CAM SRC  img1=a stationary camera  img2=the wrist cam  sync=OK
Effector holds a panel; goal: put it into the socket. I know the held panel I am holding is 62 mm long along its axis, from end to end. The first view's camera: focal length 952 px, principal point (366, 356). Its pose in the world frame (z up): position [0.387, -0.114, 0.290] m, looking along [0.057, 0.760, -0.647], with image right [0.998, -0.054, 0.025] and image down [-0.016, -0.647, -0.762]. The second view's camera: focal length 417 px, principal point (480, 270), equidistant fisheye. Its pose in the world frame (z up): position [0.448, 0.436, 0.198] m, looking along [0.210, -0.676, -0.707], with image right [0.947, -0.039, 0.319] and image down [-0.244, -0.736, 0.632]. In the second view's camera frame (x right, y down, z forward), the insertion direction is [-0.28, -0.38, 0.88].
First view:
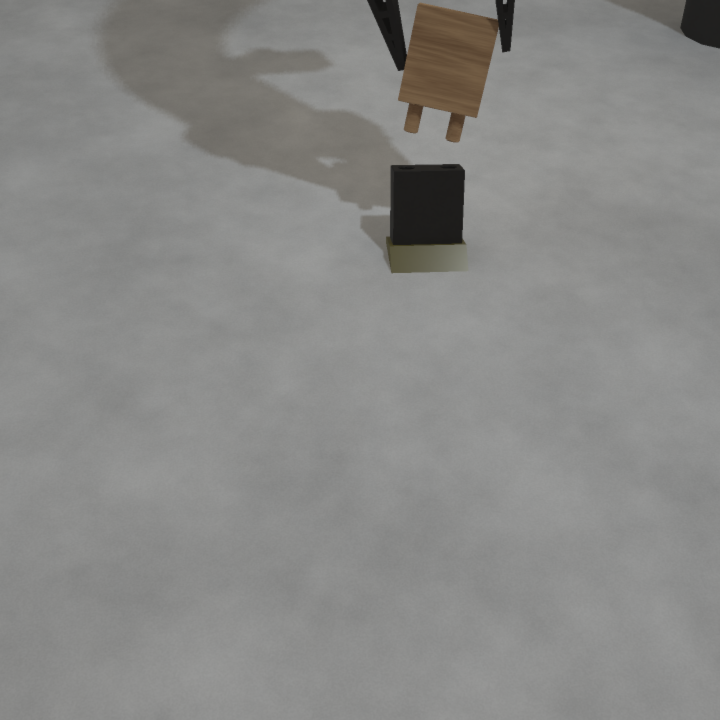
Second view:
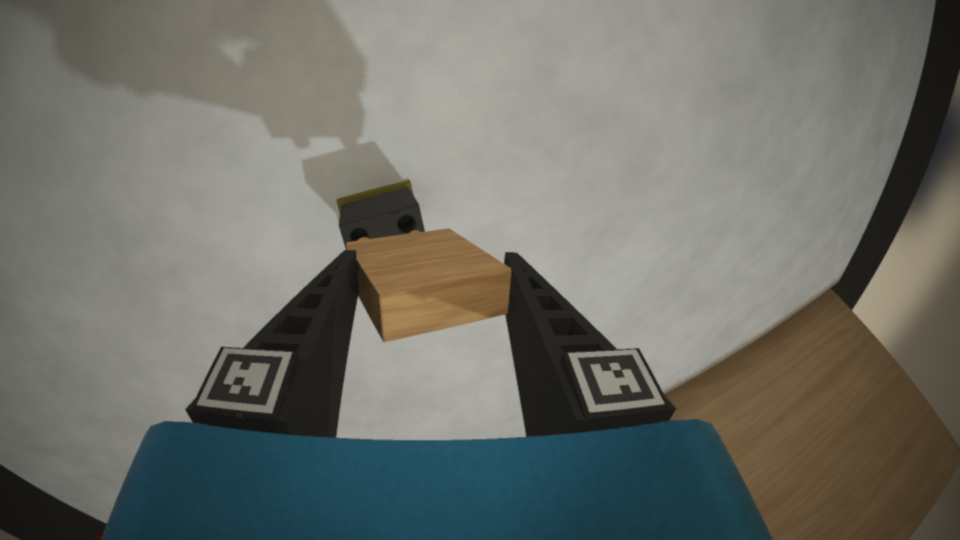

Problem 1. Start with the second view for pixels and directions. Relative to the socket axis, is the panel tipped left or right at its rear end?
right
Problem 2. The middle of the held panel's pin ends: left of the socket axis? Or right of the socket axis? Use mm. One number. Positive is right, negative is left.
2
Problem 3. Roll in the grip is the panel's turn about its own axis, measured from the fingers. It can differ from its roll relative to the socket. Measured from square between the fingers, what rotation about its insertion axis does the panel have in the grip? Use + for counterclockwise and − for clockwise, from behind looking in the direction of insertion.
2°
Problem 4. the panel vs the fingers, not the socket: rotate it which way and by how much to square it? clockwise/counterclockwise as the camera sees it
clockwise, 2°
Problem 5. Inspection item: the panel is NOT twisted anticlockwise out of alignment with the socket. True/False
True
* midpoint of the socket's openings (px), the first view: (427, 167)
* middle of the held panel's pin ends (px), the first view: (431, 136)
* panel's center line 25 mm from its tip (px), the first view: (442, 87)
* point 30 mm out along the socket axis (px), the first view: (428, 108)
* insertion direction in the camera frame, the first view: [0.00, 0.92, 0.39]
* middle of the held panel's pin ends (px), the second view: (389, 242)
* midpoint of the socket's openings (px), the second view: (382, 230)
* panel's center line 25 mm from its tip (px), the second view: (408, 262)
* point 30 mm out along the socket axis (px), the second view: (388, 253)
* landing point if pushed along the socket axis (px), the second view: (386, 230)
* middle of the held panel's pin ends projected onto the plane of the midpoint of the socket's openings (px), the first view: (430, 167)
